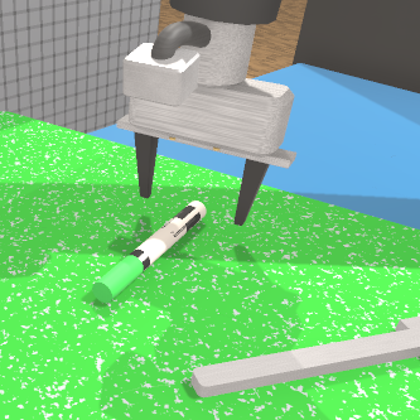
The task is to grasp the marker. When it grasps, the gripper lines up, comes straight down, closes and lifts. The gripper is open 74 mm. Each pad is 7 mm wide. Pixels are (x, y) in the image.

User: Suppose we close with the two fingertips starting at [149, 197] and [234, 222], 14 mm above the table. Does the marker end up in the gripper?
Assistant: No
